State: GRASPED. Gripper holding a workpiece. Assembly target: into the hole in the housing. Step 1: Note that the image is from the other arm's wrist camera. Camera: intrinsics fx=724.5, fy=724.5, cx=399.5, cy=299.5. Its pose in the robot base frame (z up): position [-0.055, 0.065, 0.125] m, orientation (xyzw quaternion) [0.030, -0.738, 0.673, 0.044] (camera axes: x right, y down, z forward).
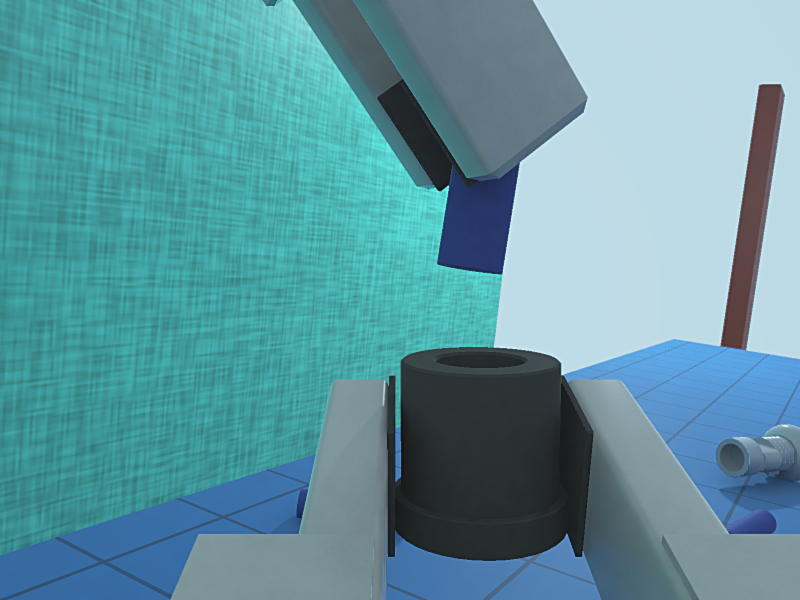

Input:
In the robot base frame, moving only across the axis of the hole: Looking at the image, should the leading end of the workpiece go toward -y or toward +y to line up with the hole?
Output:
+y
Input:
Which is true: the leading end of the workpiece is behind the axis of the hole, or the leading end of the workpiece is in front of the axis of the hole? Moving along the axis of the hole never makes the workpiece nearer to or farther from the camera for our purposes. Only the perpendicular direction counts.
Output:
Behind
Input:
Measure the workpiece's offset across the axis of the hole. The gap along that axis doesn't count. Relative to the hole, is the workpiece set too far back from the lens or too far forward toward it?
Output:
Too far back from the lens, 12.4 mm.
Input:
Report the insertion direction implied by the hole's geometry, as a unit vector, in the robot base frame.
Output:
[-0.11, 0.00, -0.99]
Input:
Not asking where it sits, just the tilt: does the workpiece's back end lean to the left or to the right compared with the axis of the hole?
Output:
Right
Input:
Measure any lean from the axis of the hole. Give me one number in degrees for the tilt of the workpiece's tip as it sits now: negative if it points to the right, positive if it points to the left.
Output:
+9°
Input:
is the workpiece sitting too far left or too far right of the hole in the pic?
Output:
too far left
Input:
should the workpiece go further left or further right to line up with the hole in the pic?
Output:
further right
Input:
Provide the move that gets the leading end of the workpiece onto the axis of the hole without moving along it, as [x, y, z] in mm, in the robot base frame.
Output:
[-0.5, 12.5, 0.0]
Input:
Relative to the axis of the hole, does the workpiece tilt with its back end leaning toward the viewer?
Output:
No
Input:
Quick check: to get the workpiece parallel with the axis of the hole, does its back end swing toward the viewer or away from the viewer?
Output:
Toward
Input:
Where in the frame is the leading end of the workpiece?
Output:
[469, 269]
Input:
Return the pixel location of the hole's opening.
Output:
[480, 359]
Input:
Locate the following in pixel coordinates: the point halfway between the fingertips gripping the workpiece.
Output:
[498, 154]
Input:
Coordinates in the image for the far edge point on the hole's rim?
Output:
[479, 351]
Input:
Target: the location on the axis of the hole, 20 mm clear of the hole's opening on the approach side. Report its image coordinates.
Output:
[481, 241]
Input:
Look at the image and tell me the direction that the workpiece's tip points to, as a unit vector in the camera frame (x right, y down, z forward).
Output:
[-0.16, 0.99, 0.00]
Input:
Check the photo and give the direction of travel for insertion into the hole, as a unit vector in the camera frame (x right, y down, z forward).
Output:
[0.00, 1.00, 0.09]
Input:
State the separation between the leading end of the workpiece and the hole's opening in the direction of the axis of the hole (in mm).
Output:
14.7
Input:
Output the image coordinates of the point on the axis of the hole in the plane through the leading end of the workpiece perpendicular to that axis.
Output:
[480, 272]
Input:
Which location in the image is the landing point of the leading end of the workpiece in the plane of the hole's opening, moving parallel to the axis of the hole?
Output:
[468, 347]
